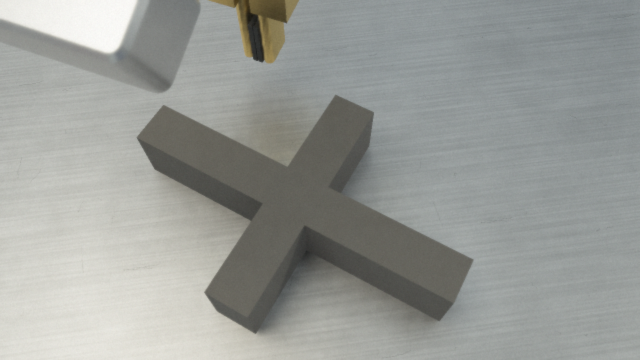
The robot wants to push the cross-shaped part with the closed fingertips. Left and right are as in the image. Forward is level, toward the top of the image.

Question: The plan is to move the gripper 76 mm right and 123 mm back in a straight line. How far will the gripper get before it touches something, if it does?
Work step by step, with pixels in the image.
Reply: Path of the gripper's tip: [265, 48] to [465, 322]
Height above the table: 23 mm to 23 mm
After 39 mm, a finger hits the cross-shaped part at [320, 119].
Answer: About 39 mm
